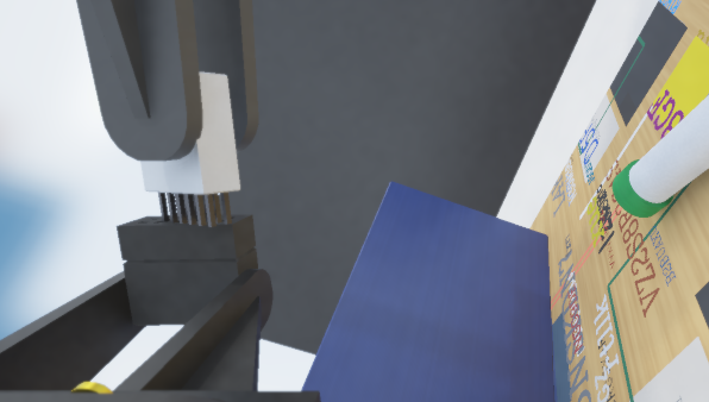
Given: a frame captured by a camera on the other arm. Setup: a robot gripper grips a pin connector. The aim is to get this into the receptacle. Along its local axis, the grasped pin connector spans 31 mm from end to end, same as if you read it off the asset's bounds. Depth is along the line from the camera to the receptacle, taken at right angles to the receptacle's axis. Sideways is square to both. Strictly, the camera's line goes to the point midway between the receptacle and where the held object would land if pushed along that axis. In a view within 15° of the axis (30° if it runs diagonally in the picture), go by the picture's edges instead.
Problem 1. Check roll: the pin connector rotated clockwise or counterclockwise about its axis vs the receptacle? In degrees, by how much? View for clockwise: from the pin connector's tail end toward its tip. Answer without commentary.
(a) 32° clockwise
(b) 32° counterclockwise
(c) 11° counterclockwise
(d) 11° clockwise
a
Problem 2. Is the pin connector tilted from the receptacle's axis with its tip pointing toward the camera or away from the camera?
toward
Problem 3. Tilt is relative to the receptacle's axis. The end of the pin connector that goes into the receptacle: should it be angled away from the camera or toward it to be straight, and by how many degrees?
Away from the camera, 3°
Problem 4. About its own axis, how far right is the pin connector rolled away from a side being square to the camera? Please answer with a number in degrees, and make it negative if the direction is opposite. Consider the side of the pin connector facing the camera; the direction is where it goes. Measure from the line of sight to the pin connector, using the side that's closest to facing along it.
30
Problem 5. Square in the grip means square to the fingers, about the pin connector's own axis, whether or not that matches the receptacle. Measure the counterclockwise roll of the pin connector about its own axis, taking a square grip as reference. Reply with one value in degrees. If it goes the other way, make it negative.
-20
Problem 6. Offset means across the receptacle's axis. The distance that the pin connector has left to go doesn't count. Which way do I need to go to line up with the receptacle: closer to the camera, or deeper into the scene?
Deeper into the scene.
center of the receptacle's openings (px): (188, 219)
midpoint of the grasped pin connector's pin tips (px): (196, 222)
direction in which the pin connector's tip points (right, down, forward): [0.03, 0.98, 0.18]
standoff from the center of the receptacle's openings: 0.6 mm
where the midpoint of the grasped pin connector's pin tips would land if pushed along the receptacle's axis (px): (196, 225)
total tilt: 3°
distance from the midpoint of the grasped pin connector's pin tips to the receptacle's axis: 7.6 mm
